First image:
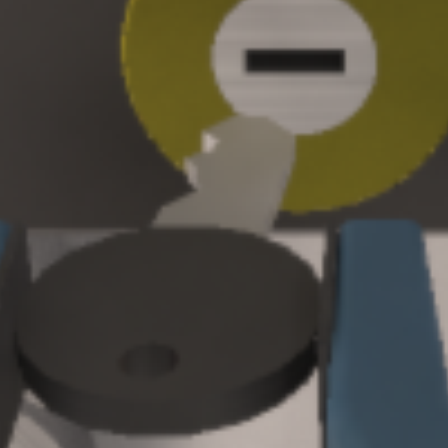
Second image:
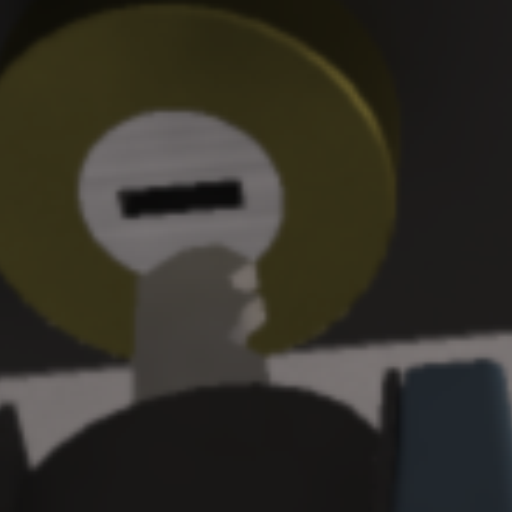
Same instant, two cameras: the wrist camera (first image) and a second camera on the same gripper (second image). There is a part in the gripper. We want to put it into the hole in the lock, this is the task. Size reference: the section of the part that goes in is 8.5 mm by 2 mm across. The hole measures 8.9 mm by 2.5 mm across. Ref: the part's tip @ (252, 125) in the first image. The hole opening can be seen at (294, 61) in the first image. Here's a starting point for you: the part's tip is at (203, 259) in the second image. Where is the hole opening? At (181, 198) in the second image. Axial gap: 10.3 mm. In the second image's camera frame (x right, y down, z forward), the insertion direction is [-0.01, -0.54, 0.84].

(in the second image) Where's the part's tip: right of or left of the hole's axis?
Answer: right

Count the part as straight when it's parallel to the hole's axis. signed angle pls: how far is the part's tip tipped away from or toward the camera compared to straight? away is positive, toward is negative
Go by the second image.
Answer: +5°

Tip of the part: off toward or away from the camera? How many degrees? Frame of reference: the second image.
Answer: Away, 5°

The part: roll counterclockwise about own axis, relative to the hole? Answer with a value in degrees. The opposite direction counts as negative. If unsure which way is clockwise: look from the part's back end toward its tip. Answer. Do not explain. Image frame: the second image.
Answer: 0

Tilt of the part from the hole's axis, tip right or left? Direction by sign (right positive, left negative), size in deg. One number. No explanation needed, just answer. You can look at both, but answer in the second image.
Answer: -5

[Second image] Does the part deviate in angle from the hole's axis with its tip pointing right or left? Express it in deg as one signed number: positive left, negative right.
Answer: 5

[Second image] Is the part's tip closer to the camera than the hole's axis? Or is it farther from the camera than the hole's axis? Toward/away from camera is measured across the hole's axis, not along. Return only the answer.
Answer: closer

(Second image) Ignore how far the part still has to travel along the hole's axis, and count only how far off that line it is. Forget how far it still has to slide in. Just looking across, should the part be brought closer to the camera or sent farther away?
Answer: farther away
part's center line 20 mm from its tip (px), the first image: (200, 255)
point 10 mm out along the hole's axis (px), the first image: (287, 109)
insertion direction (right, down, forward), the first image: [0.00, -0.42, 0.91]
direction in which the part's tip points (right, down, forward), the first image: [0.11, -0.46, 0.88]
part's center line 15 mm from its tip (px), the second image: (204, 378)
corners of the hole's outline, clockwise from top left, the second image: (116, 189), (240, 178), (246, 207), (122, 218)
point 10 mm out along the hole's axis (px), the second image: (164, 276)
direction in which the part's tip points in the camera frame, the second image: [-0.12, -0.48, 0.87]
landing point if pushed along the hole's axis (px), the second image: (219, 178)
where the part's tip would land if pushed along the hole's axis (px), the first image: (261, 75)

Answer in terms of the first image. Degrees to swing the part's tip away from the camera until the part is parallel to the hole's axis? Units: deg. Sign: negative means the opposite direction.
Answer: 4

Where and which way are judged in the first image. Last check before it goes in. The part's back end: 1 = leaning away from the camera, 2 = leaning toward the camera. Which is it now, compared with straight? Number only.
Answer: 1

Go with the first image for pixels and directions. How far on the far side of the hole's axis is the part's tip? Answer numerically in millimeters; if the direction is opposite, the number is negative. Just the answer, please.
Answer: 1.9

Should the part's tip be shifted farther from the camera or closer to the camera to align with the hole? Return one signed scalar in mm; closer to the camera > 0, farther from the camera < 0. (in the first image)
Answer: 1.9
